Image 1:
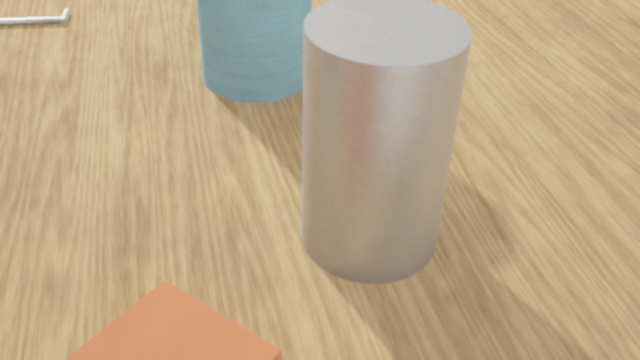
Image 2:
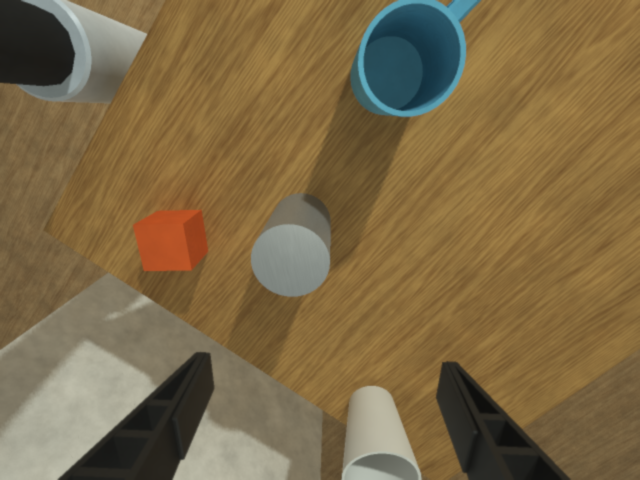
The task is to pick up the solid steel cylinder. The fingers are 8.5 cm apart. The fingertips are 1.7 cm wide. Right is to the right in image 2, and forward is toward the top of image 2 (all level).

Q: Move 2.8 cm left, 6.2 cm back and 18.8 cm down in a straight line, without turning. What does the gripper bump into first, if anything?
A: Nothing
